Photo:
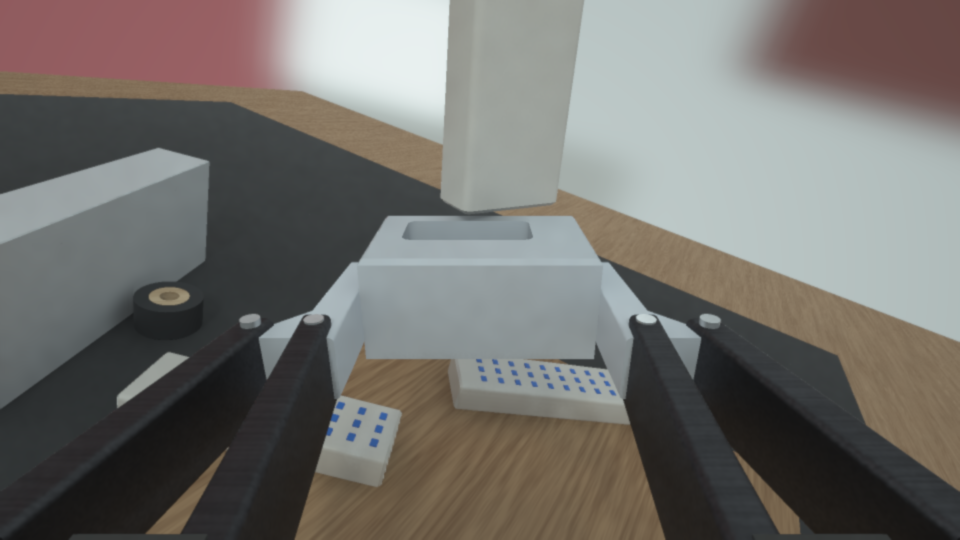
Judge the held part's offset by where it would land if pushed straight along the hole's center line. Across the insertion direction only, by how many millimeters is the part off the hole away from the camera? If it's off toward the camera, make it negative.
+23.0 mm
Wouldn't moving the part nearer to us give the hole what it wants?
Yes
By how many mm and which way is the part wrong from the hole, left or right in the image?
10.7 mm right
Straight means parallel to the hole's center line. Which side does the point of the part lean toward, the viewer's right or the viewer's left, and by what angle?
The viewer's left, 4°
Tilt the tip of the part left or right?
Right
